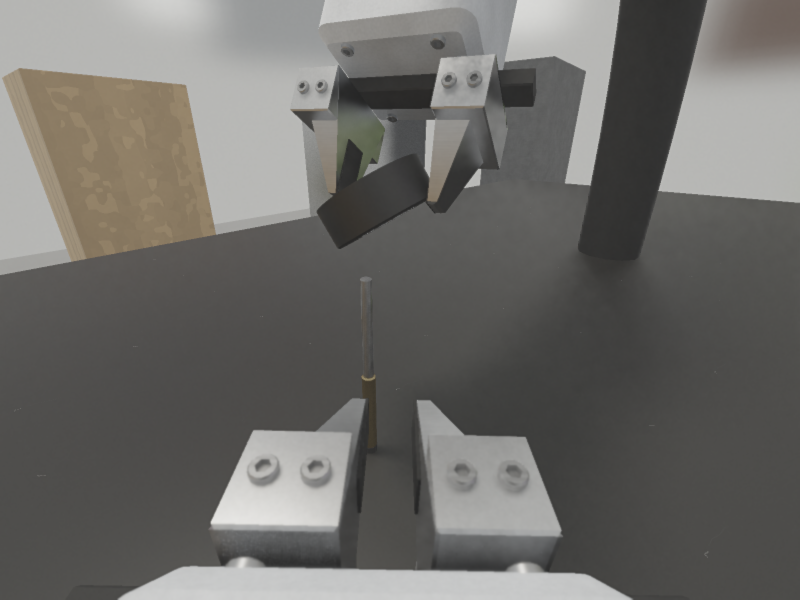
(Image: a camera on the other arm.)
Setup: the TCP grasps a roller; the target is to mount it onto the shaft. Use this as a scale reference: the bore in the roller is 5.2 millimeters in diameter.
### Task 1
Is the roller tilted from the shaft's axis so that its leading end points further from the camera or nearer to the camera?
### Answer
nearer
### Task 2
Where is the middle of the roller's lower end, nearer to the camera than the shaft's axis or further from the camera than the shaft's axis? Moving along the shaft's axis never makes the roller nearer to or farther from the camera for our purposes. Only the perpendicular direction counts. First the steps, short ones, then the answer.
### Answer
Leading end at (387, 222), shaft at (365, 278)
Gap along the axis ≈ 22.0 mm
Pushed straight on, it lands at (387, 274)
Its miss has a component of 3.9 px further from the camera
Scale that way ≈ 0.85 px/mm
Offset = 3.9 / 0.85 = 4.6 mm
Answer: further
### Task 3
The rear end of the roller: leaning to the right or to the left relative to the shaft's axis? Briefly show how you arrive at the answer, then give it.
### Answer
Leading end at (387, 222)
10 mm back along its center line: (375, 199)
If it were straight, that would be at (387, 196)
The difference has a component of 12.3 px to the left
At about 2.57 px/mm, that's 12.3 / 2.57 = 4.8 mm
Its rear end leans asin(4.8 / 10) = 29° that way, so its leading end points to the right
Answer: left
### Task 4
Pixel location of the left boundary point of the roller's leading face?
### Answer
(338, 249)
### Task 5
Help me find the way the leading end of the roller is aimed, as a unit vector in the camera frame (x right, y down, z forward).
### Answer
[0.48, 0.86, 0.19]
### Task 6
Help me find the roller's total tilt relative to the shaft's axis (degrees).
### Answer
32 degrees
